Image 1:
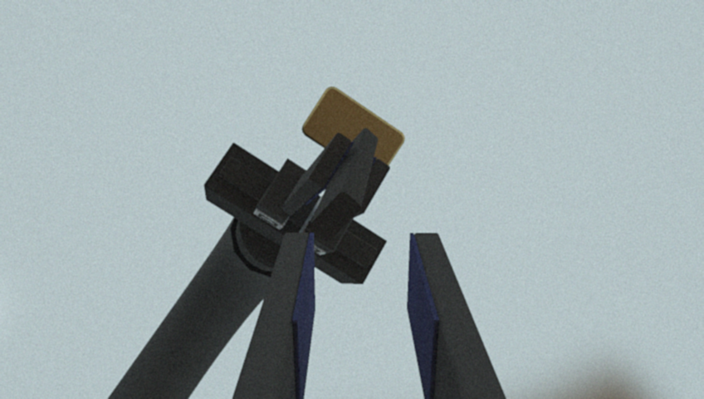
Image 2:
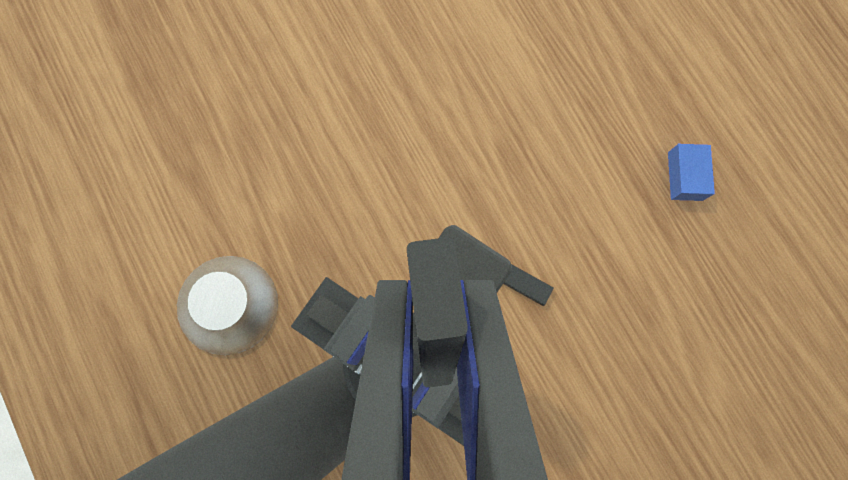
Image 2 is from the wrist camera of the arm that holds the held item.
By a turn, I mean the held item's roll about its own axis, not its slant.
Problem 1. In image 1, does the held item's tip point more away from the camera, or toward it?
Toward
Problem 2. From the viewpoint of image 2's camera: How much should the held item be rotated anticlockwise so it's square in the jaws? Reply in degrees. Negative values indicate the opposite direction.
-7
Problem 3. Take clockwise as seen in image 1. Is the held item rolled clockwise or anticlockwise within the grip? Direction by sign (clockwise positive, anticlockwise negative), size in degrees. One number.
7
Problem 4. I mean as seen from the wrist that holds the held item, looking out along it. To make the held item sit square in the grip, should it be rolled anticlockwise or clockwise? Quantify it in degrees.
7 degrees clockwise
